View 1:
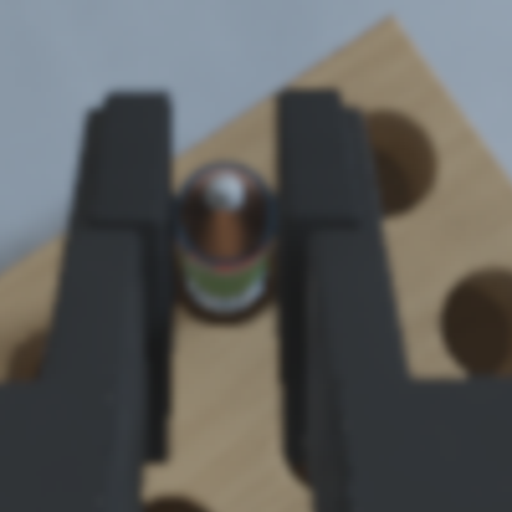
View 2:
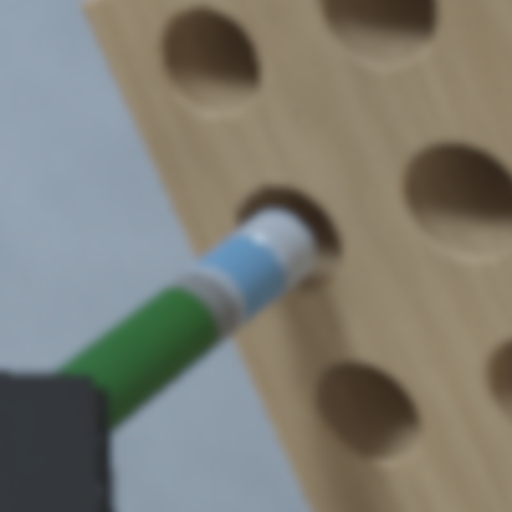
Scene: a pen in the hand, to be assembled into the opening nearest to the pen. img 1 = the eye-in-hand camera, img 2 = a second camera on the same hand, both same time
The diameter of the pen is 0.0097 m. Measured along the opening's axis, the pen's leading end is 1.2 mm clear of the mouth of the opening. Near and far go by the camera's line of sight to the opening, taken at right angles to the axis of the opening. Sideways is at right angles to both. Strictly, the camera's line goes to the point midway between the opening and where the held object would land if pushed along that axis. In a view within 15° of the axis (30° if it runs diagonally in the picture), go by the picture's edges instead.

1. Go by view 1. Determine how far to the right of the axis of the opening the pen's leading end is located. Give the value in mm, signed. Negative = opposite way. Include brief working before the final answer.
Leading end at (225, 273), opening at (224, 271)
Gap along the axis ≈ 1.2 mm
Pushed straight in, it lands at (225, 273)
Its miss has a component of 0.6 px to the right
Scale that way ≈ 7.53 px/mm
Offset = 0.6 / 7.53 = 0.1 mm
Answer: +0.1
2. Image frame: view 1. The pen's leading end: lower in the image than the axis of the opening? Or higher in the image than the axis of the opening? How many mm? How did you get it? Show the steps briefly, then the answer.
Leading end at (225, 273), opening at (224, 271)
Gap along the axis ≈ 1.2 mm
Pushed straight in, it lands at (225, 273)
Its miss has a component of 2.4 px toward the bottom of the picture
Scale that way ≈ 7.66 px/mm
Offset = 2.4 / 7.66 = 0.3 mm
Answer: 0.3 mm lower
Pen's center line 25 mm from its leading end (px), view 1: (224, 255)
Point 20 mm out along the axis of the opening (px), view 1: (224, 257)
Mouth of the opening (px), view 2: (287, 239)
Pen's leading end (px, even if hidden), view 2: (285, 242)
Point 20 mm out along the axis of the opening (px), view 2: (204, 304)
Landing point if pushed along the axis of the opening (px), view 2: (290, 239)
